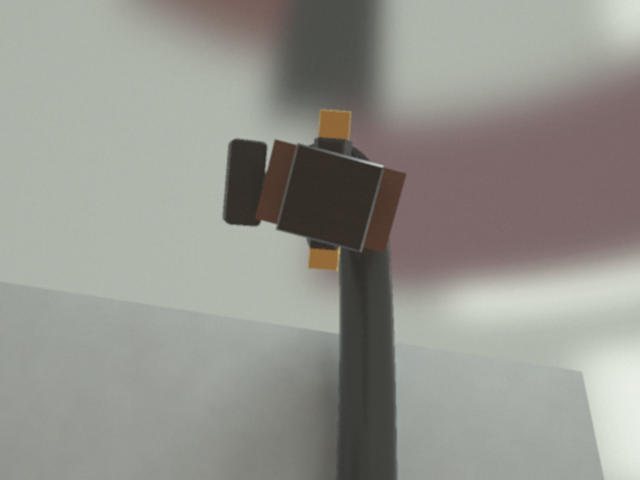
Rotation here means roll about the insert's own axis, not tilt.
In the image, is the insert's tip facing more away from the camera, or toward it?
toward
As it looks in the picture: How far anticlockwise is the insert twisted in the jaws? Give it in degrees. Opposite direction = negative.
-10.0
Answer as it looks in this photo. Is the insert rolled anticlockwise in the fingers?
no
